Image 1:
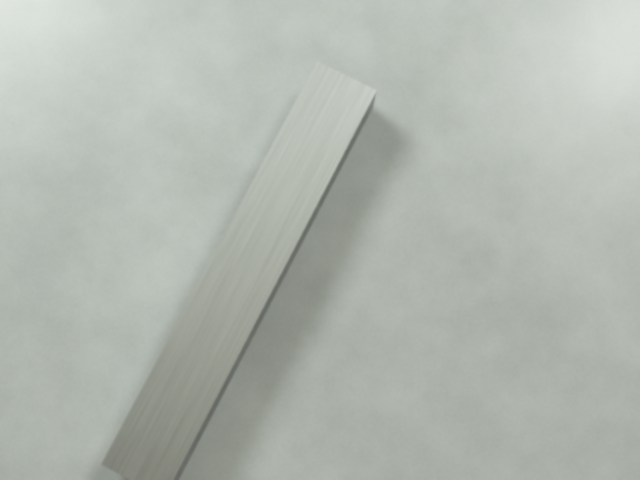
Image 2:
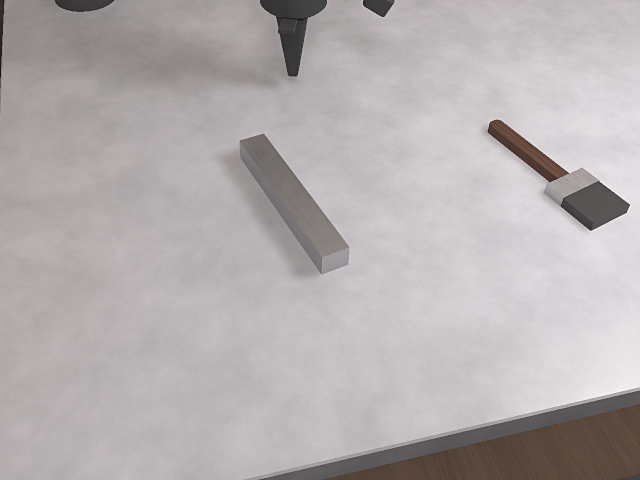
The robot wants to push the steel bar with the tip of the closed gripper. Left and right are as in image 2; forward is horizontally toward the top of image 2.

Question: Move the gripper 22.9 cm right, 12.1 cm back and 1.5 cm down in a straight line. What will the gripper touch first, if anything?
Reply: Nothing
